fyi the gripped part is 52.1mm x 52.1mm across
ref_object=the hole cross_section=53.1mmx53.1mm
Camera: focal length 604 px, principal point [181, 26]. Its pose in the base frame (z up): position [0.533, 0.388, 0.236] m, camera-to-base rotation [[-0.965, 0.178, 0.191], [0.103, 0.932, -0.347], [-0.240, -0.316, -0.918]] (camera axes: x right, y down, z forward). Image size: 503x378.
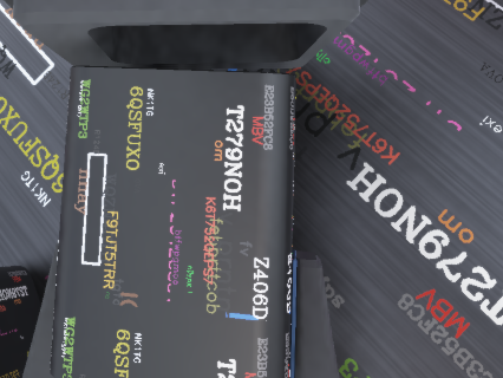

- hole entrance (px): [205, 47]
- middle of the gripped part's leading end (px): [193, 75]
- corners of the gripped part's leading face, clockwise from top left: [60, 64], [295, 72], [296, 83], [125, 77]
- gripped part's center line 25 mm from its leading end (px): [189, 173]
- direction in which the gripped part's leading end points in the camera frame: [0.04, -0.99, 0.13]
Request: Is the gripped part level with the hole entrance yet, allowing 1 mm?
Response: no
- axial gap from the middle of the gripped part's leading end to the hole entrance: 6 mm
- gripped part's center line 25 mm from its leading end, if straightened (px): [194, 174]
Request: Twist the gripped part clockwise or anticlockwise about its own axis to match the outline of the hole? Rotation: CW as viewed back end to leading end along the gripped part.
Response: clockwise
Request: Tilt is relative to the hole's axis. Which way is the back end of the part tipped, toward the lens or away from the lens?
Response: Away from the lens
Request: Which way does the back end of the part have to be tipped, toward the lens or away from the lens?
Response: Toward the lens
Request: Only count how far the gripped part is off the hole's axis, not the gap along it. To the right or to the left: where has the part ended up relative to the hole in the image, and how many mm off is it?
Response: To the left, 3 mm
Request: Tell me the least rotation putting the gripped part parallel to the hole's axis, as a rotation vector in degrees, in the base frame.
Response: [4, 0, 4]
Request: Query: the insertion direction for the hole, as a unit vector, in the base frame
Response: [-0.13, -0.99, 0.11]
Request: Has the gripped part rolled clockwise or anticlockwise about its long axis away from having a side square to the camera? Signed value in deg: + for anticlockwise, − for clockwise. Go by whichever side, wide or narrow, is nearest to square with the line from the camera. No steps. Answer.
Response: +9.9
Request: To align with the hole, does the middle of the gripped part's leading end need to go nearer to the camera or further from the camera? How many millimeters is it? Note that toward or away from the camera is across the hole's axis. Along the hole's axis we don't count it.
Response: 6 mm nearer
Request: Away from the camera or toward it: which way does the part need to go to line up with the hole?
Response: toward
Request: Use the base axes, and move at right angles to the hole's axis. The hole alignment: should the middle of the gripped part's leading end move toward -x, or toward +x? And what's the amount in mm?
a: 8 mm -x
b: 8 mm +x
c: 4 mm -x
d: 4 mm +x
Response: c
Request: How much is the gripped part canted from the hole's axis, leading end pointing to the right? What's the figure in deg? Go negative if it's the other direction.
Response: +3.2
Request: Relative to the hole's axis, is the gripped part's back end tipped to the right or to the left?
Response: left
